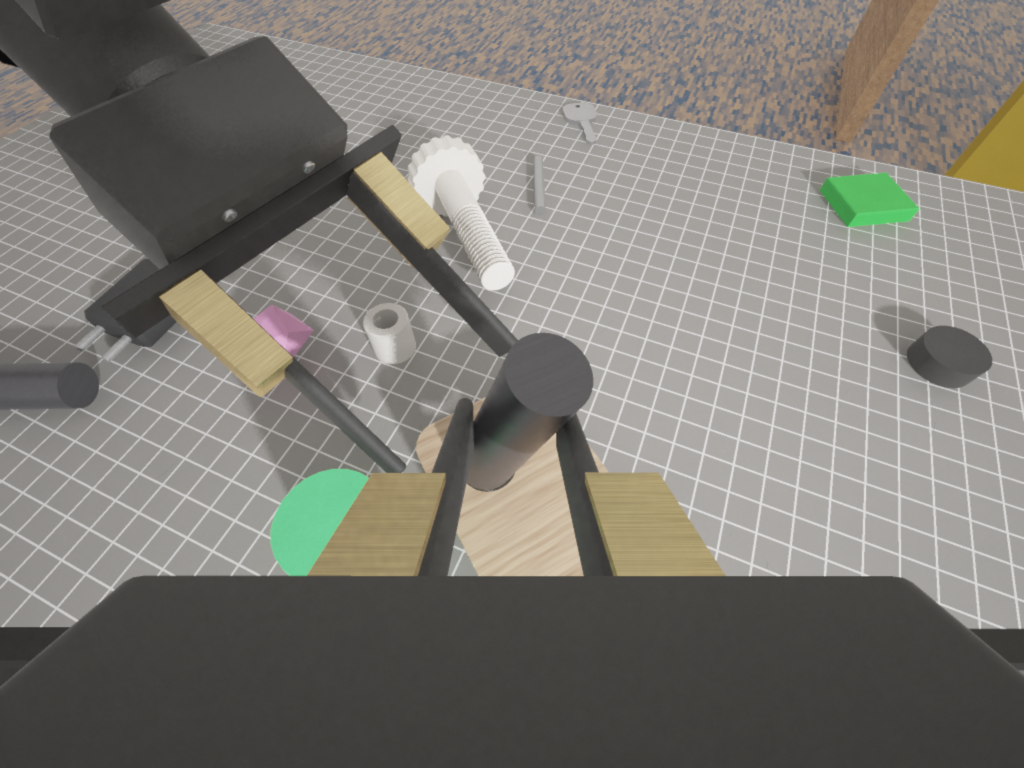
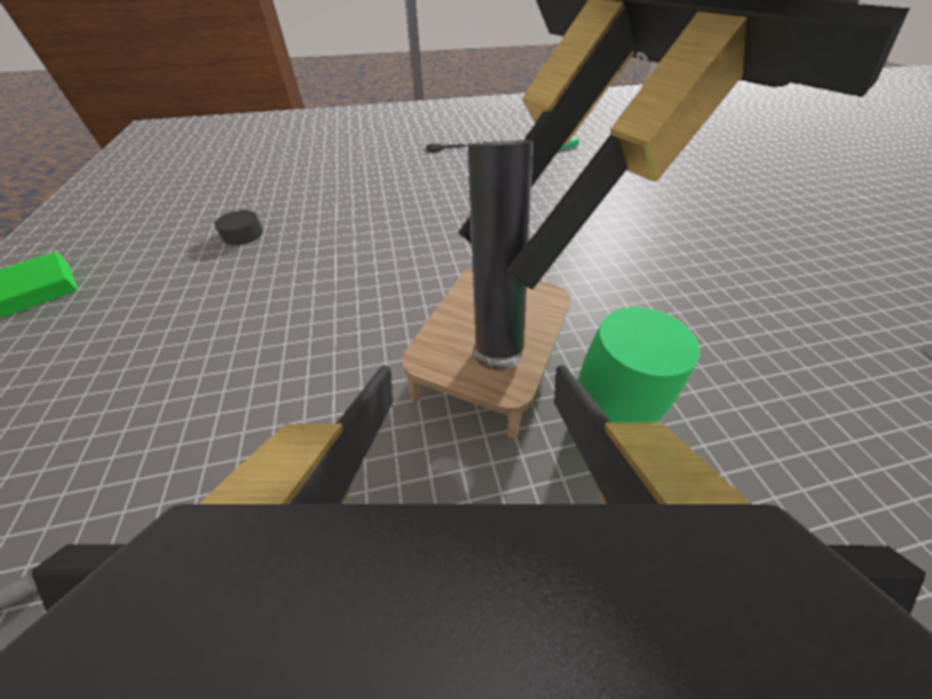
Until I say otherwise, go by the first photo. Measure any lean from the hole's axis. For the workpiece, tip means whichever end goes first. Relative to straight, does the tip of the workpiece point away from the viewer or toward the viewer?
away

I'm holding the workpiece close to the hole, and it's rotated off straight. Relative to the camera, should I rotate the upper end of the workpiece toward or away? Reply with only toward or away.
away

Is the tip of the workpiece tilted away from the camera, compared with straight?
Yes

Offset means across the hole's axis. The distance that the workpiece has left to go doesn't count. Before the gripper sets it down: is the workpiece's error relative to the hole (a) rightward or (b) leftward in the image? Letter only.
b

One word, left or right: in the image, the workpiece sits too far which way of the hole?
left

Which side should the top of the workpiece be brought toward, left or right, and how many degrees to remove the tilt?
Left, 13°

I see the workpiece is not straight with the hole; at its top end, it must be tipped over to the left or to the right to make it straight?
It must be tipped to the left.
